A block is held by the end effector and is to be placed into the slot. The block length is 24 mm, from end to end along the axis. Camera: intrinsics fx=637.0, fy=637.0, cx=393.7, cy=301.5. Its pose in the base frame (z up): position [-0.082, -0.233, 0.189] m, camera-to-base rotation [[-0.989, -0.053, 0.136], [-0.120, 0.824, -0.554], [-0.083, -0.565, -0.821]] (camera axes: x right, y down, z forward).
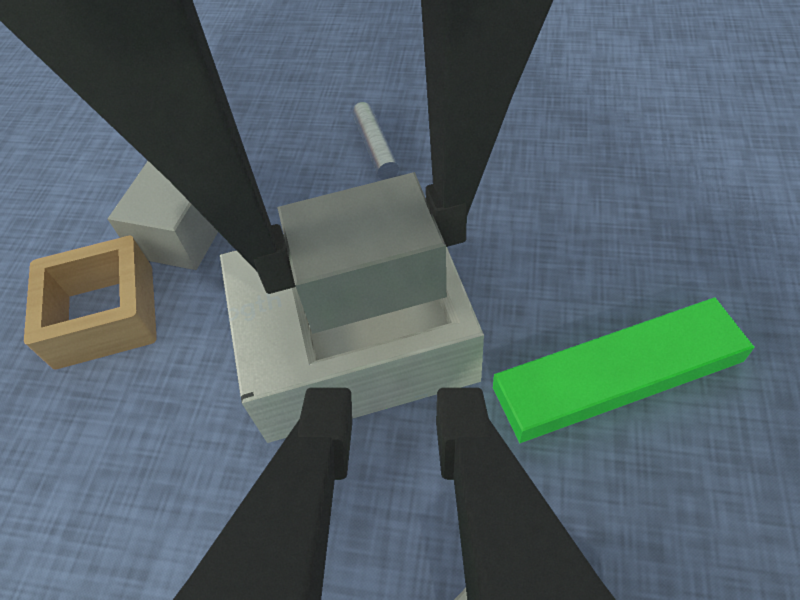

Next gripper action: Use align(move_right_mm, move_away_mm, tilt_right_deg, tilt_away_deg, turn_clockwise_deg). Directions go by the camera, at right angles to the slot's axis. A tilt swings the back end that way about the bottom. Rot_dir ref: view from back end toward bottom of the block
align(-0.3, 0.0, 0, 0, 0)

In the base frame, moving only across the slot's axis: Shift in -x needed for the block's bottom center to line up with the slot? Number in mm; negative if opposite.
0

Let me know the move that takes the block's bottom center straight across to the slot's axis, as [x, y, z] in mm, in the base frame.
[0.3, 0.1, 0.0]

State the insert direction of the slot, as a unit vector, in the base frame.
[0.00, 0.00, -1.00]

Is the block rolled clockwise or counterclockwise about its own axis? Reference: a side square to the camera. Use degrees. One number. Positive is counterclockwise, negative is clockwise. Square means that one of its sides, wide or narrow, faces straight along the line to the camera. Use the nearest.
+5.4

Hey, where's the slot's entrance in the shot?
[371, 297]

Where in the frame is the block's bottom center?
[368, 278]

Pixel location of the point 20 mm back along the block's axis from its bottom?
[360, 234]

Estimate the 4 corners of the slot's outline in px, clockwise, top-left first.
[295, 277], [421, 243], [451, 319], [314, 357]

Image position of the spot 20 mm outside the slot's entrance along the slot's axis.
[363, 256]

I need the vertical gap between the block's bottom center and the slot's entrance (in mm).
10 mm

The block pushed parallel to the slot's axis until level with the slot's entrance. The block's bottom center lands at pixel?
[372, 297]

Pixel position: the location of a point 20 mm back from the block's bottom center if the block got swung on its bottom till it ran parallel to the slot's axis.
[359, 234]

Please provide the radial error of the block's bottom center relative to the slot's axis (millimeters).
0 mm
